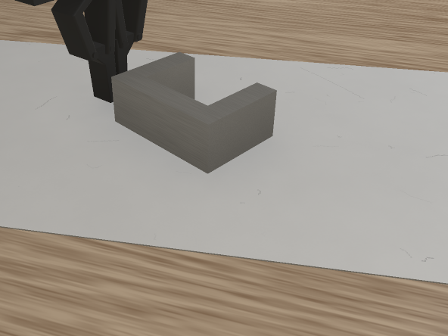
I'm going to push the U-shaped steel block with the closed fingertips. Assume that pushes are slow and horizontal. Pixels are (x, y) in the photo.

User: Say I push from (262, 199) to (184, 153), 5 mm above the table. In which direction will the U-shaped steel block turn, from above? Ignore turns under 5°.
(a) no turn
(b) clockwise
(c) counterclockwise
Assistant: b
